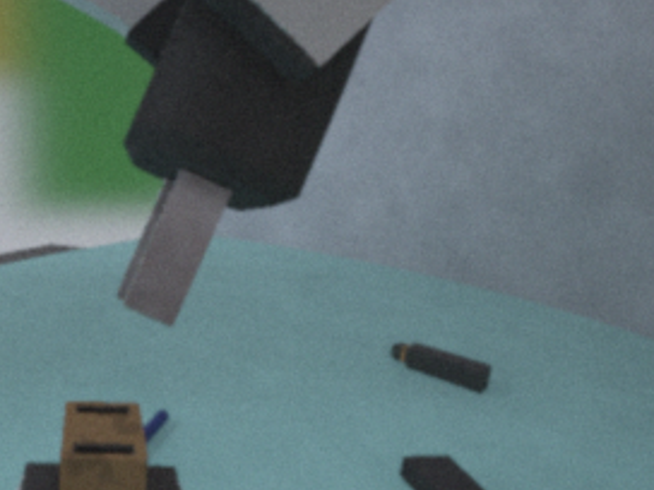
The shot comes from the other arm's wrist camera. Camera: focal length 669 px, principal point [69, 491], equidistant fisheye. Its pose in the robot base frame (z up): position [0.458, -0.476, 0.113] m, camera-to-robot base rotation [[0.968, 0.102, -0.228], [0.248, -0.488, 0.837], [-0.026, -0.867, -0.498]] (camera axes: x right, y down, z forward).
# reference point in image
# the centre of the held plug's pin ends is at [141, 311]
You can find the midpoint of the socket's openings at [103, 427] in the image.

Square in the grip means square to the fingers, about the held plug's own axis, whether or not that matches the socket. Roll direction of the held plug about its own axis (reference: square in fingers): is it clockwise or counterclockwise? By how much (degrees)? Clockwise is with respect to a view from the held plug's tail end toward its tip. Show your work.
Across its tip, its midline runs from [118, 301] to [164, 320]
Square in the fingers, that would run from [118, 301] to [164, 320]
So it's rolled about 0°
So: 0 degrees

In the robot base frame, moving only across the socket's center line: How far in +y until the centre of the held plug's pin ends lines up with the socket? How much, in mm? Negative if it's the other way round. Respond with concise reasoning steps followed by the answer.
Move right ≈ -4.2 mm, along [0.99, 0.16, -0.04]
Move away from the camera ≈ -0.1 mm, along [-0.16, 0.99, 0.00]
y: -4.2 × 0.16 + -0.1 × 0.99 = -0.8 mm
So: -0.8

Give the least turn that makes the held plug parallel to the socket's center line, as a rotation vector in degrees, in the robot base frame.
[13, -19, 0]

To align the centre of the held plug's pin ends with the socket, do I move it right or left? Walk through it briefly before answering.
Tip at [141, 311], socket at [103, 427]
Gap along the axis ≈ 16.4 mm
Pushed straight in, it lands at [134, 429]
Its miss has a component of 31.4 px right
Scale that way ≈ 7.41 px/mm
Offset = 31.4 / 7.41 = 4.2 mm
So: Left

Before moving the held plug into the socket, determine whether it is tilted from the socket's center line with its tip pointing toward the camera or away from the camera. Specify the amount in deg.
10 degrees toward

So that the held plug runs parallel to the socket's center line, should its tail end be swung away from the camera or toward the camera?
Toward

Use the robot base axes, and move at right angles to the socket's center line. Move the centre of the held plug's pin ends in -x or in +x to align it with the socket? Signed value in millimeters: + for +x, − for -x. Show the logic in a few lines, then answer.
Move right ≈ -4.2 mm, along [0.99, 0.16, -0.04]
Move away from the camera ≈ -0.1 mm, along [-0.16, 0.99, 0.00]
x: -4.2 × 0.99 + -0.1 × -0.16 = -4.1 mm
So: -4.1

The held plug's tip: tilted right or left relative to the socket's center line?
Left

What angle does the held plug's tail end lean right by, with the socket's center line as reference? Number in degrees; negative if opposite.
20
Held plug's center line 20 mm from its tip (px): [203, 167]
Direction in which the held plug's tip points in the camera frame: [-0.37, 0.86, 0.34]
